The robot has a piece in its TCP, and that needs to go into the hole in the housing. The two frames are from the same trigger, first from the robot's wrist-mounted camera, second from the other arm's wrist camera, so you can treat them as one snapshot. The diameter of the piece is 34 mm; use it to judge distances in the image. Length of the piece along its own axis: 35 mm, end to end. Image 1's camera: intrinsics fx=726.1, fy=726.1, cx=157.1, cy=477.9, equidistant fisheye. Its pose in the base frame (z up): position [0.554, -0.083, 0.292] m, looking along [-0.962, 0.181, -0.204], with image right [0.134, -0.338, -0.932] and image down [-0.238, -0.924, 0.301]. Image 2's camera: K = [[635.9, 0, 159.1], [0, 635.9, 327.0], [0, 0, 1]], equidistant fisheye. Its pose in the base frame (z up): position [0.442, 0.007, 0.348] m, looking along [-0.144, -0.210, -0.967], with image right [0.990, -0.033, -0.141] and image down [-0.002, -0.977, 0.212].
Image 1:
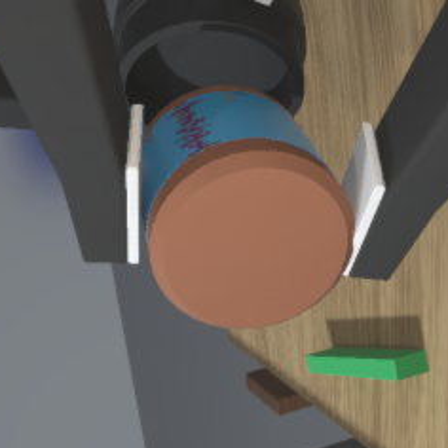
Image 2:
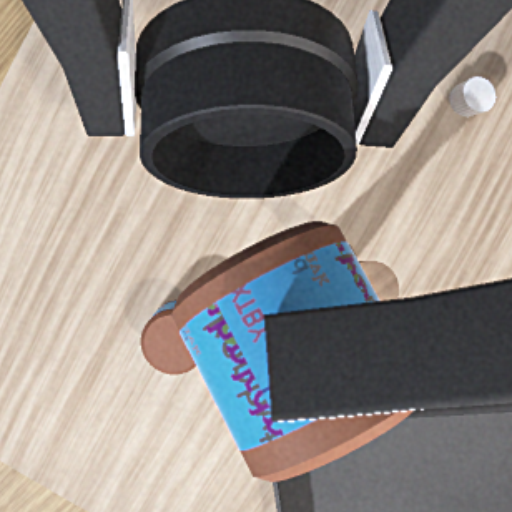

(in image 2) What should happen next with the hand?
Tilt the piece's back end 27 deg to the left and 4 deg nearer to the camera, pivoting on its leading end. Move the piece 2.1 mm nearer to the camera. Then push it straight in.
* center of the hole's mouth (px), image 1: [209, 92]
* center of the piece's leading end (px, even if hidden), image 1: [220, 161]
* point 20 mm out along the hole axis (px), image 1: [209, 162]
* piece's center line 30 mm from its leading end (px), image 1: [250, 235]
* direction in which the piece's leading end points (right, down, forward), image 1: [-0.10, -0.75, 0.65]
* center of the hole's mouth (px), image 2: [248, 160]
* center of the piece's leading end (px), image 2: [251, 264]
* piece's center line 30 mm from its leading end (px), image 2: [329, 413]
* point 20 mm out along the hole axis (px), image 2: [250, 263]
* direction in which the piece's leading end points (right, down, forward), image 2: [-0.45, -0.88, 0.15]
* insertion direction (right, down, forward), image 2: [0.02, -0.99, 0.17]
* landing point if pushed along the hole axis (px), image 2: [249, 165]
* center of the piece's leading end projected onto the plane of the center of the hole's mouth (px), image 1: [219, 93]
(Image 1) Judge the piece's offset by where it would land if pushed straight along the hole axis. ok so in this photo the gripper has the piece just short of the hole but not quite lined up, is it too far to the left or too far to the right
too far to the right
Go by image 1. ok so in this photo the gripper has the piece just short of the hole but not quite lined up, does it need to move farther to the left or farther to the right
farther to the left
